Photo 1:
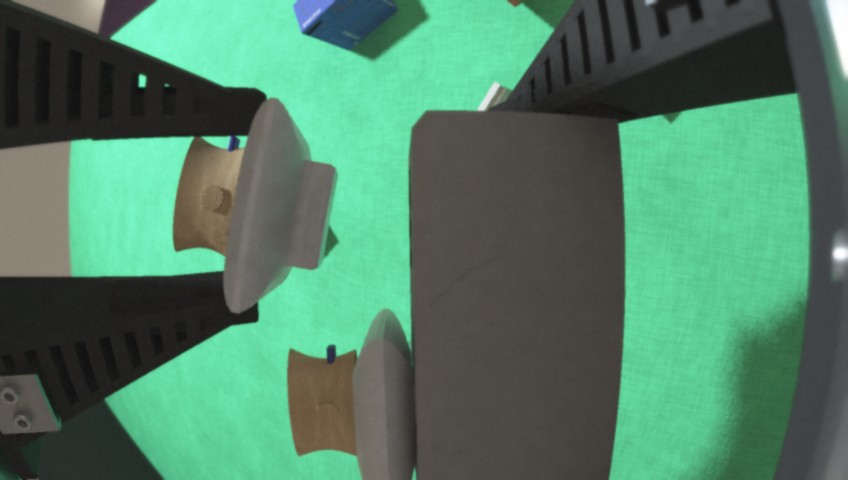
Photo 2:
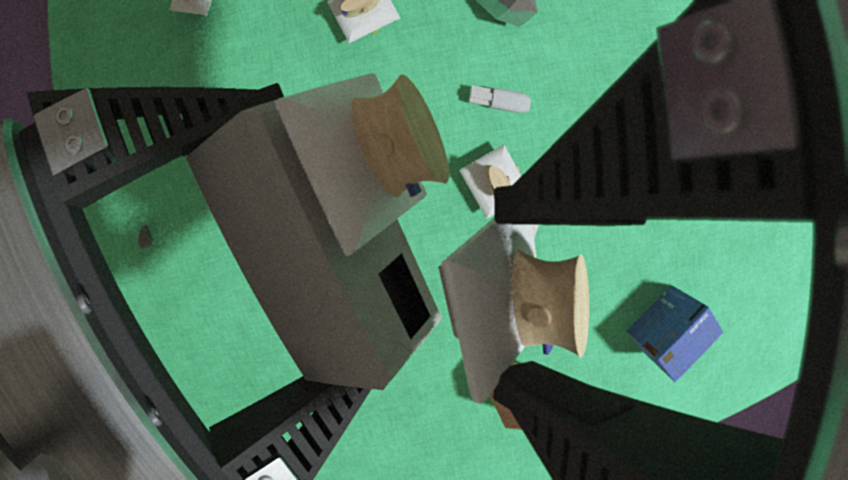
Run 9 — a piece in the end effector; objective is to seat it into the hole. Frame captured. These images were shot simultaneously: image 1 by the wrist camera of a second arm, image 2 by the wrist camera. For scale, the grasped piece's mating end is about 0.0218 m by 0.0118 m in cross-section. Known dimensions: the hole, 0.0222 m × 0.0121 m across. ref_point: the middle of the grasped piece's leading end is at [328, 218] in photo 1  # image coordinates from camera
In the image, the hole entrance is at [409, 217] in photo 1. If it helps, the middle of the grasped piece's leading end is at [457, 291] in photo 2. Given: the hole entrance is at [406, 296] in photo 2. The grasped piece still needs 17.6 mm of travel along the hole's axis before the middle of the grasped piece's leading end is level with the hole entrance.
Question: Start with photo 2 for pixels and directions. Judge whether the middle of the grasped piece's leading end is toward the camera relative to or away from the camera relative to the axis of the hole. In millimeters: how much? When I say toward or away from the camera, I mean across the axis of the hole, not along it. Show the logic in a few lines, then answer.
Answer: Photo 2: leading end at [457, 291], hole at [406, 296]
Photo 1: leading end at [328, 218], hole at [409, 217]
Let g be the gap along the axis, d the offset away from photo 2's camera, and s the offset downward in photo 2
s ≈ -0.1 mm
In photo 2 it looks 13.5 mm out along the axis: 0.76 g + 0.65 d = 13.5
In photo 1 it looks 17.6 mm out along the axis: 1.0 g + 0.02 d - 0.01 s = 17.6
Solving: g = 17.6 mm, d = 0.2 mm
Answer: away, 0.2 mm

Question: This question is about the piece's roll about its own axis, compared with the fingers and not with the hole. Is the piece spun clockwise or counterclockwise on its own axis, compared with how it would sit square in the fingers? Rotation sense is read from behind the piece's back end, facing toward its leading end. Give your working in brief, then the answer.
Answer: Across its leading end, its midline runs from [450, 256] to [464, 323]
Square in the fingers, that would run from [458, 251] to [456, 329]
So it's rolled about 22° counterclockwise
Answer: counterclockwise

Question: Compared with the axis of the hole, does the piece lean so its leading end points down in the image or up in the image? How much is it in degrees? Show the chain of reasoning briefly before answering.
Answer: Leading end at [457, 291]
30 mm back along its center line: [567, 307]
If it were straight, that would be at [566, 279]
The difference has a component of 28.0 px down in the image
At about 4.4 px/mm, that's 28.0 / 4.4 = 6.4 mm
Its back end leans asin(6.4 / 30) = 12° that way, so its leading end points up in the image
Answer: up, 12°

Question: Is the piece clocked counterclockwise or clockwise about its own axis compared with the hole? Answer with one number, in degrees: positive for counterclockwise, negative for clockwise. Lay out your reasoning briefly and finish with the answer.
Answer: Across its leading end, its midline runs from [450, 256] to [464, 323]
Matched to the hole, that would run from [449, 256] to [464, 322]
So it's rolled about 2° clockwise
Answer: -2
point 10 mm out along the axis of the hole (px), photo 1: [363, 217]
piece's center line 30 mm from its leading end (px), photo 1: [199, 195]
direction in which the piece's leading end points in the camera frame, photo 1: [0.97, 0.17, 0.15]
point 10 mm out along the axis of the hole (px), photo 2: [434, 293]
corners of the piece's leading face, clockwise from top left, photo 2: [437, 266], [461, 246], [474, 312], [453, 335]
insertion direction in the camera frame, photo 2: [-0.78, 0.15, 0.60]
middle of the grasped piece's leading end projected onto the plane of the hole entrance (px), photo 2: [406, 296]
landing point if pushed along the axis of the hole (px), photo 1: [409, 217]
